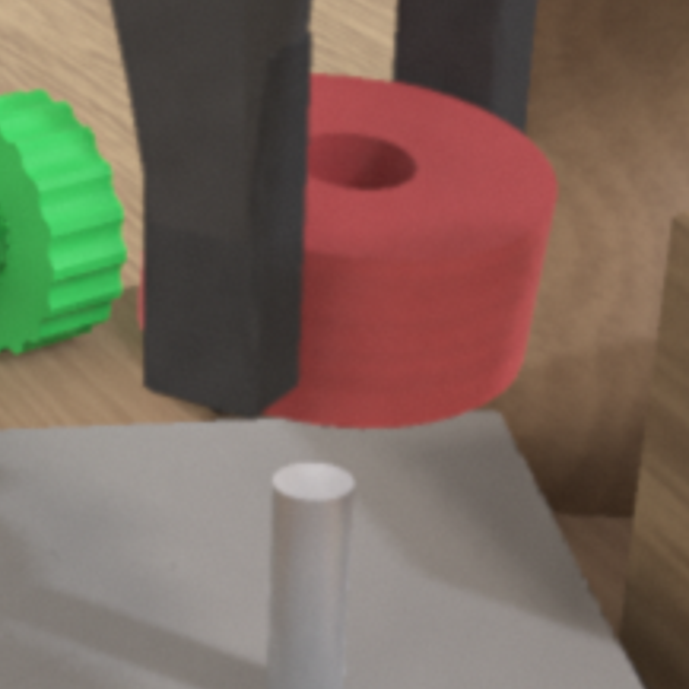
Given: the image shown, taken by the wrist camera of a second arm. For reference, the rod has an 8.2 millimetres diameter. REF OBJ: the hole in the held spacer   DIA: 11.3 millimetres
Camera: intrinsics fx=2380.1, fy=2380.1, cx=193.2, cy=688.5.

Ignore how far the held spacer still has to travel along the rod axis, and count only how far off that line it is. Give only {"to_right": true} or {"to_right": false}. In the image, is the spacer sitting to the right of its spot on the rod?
{"to_right": true}
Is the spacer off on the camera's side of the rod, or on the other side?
the camera's side
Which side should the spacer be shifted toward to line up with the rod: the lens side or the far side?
the far side
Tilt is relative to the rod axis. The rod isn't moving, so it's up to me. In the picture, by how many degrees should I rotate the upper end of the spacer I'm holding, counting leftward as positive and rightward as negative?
5°
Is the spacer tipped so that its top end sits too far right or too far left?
right
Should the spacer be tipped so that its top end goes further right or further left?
left
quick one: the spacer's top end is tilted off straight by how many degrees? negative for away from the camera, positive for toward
+6°
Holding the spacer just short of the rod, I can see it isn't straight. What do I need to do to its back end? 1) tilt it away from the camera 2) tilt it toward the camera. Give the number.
1
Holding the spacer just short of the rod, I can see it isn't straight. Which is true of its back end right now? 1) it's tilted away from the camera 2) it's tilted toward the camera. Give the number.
2
